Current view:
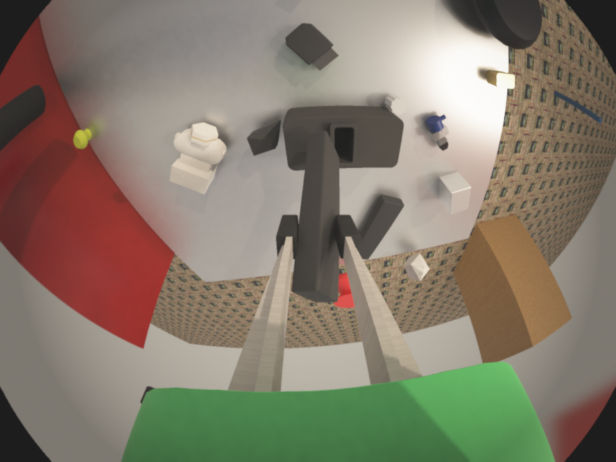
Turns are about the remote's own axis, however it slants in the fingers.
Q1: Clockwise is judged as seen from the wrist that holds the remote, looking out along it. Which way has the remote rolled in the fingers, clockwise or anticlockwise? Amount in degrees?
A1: 24° anticlockwise
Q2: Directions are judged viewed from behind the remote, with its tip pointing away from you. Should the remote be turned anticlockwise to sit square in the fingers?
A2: No
